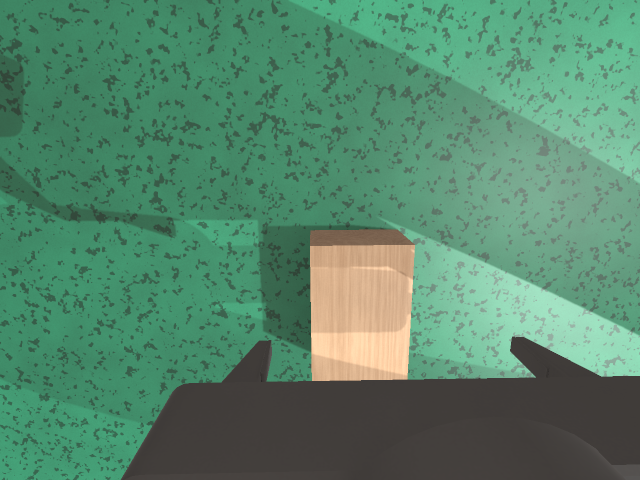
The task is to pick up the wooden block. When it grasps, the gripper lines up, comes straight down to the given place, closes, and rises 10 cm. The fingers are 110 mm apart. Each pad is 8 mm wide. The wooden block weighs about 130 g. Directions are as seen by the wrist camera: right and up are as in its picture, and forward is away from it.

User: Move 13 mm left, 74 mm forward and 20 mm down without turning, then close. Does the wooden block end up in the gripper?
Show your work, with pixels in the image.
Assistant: Open fingertips: [266, 343] and [431, 341]
Their height above the table: 14 mm
Way in: clear.
The fingers overlap it by 28 mm from their tips.
Width at the pads: 56 mm
Once gripped, the pads press on it head-on.
Weight: about 130 g
Center of mass: [356, 306], 29 mm horizontally from the middle of where it's gripped
The pads can hold that.
Answer: Yes

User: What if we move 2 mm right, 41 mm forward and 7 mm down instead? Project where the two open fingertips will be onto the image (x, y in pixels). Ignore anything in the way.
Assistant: [285, 337] and [475, 334]

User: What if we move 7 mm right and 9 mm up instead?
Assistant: [286, 328] and [524, 325]

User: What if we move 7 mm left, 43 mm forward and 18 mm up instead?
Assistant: [269, 294] and [458, 292]

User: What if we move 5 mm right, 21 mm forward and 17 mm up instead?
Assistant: [287, 302] and [499, 299]

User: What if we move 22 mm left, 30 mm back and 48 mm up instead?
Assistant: [203, 243] and [495, 240]

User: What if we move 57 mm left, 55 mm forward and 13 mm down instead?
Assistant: [191, 341] and [370, 339]
